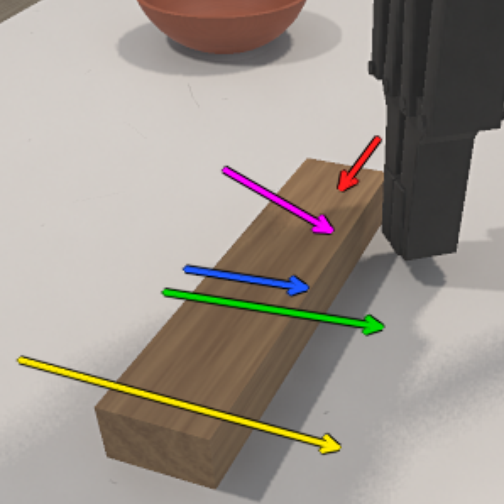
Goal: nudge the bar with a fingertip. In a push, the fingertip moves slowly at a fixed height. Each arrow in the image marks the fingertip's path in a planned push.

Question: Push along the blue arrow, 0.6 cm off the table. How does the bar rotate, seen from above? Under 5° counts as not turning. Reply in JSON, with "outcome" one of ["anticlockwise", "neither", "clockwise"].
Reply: {"outcome": "clockwise"}
